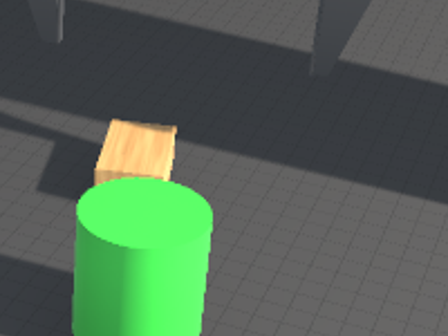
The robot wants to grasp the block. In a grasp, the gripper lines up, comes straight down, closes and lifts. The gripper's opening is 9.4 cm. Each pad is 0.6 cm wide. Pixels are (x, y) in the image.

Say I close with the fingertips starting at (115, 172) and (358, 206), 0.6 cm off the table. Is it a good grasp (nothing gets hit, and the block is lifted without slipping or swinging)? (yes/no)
no
